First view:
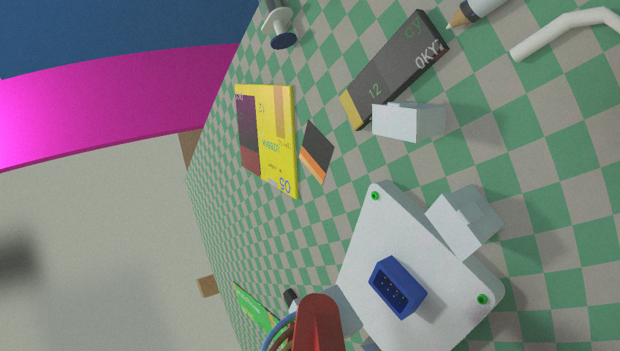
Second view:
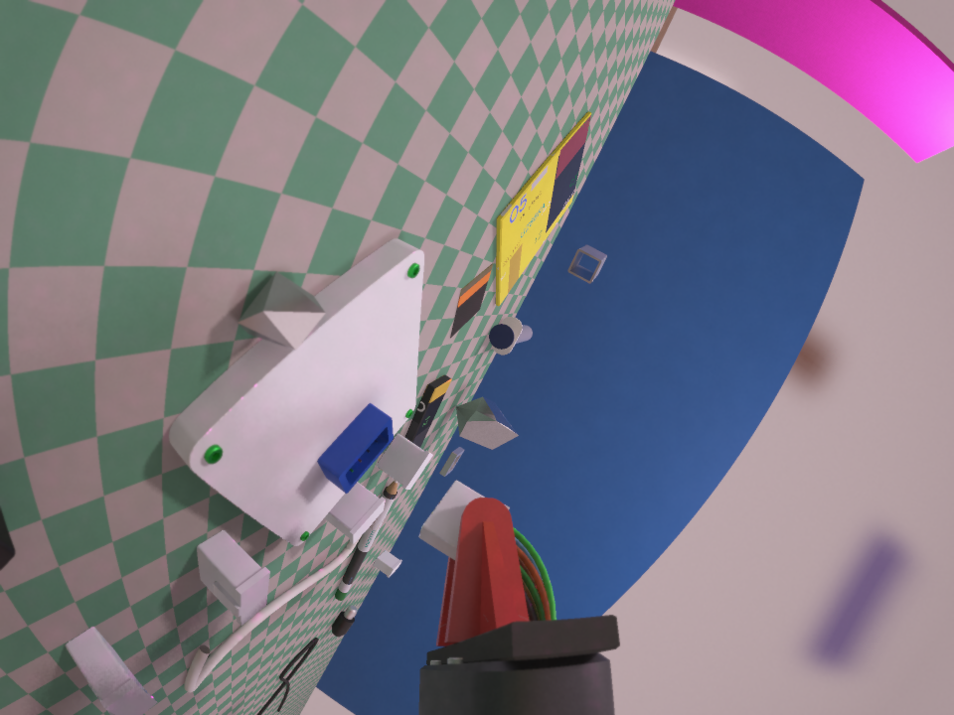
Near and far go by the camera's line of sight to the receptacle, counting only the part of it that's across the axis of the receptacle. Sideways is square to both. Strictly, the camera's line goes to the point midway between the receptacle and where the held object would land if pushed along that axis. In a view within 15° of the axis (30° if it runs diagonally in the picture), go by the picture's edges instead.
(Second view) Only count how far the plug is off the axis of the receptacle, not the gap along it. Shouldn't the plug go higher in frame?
Yes
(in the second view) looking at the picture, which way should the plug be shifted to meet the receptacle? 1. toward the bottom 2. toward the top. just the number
2
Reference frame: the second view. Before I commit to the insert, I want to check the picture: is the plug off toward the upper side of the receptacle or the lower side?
It's off toward the lower side in the picture.
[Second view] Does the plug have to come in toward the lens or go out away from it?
in
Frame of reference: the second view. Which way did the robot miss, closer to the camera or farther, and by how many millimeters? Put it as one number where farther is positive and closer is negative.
+6 mm
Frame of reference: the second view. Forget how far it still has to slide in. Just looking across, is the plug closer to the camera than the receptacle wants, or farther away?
farther away
